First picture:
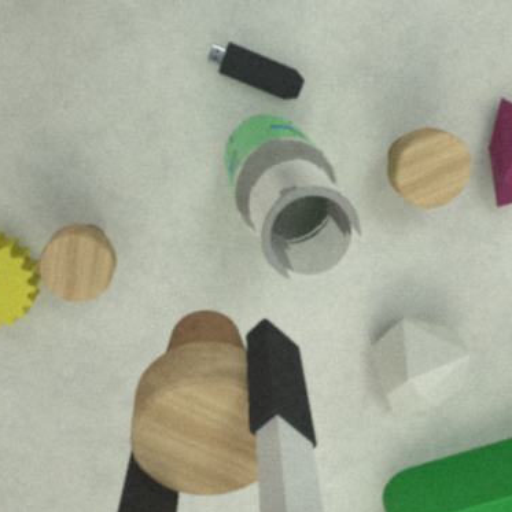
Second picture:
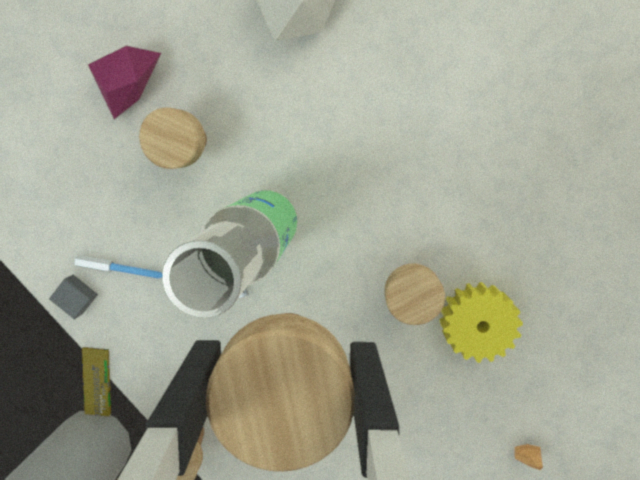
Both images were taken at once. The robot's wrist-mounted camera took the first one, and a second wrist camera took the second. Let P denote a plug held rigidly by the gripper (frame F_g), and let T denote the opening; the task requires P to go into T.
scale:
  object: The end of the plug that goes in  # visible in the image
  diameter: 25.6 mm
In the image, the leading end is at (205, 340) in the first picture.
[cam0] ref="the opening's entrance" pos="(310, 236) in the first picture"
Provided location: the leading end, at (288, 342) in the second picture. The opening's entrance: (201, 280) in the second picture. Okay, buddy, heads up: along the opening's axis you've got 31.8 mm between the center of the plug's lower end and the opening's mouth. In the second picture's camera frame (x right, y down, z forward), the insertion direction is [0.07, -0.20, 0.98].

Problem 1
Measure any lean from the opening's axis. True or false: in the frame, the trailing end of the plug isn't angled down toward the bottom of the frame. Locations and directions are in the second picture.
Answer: True
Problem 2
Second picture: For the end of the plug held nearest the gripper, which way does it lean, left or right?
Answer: right
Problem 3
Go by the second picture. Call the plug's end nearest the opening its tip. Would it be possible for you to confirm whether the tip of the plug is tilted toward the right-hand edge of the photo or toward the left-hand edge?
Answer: It is tilted toward the left-hand edge.
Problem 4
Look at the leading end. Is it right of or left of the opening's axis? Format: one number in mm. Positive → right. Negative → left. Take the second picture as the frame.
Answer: 38.8
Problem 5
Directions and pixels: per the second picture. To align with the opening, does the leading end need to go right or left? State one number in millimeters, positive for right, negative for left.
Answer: -38.8
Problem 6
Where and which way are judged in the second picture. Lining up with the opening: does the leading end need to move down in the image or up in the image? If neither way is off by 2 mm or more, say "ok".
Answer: Up
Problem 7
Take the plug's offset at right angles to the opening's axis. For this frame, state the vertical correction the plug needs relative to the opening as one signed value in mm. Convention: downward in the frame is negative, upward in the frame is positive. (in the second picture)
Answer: +11.3 mm
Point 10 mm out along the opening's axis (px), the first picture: (316, 245)
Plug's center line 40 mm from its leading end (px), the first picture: (207, 431)
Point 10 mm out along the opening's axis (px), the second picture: (193, 287)
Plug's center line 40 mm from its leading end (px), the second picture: (281, 397)
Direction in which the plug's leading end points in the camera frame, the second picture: [-0.02, -0.12, 0.99]
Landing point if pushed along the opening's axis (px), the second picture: (299, 309)
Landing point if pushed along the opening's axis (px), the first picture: (204, 299)
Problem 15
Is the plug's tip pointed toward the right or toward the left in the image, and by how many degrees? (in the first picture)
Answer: Toward the right, 2°
